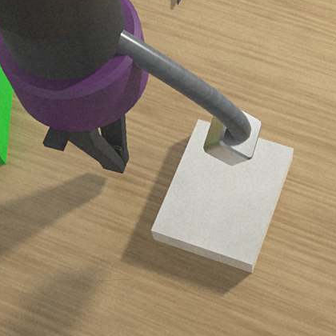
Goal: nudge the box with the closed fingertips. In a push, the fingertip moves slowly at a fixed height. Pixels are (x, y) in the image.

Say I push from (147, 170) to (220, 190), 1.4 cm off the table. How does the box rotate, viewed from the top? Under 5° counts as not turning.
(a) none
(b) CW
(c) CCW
a
